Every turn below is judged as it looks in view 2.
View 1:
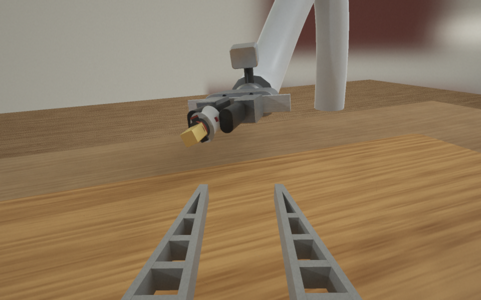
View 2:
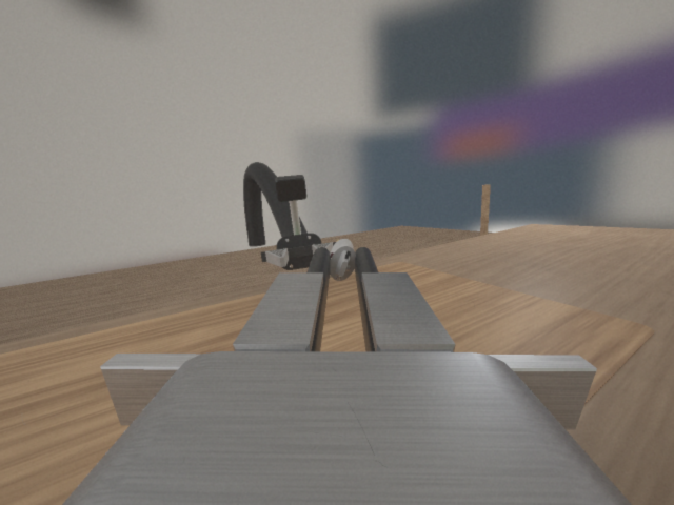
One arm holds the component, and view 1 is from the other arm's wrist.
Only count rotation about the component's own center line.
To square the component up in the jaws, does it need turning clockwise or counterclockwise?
Counterclockwise
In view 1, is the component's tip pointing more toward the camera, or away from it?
Toward
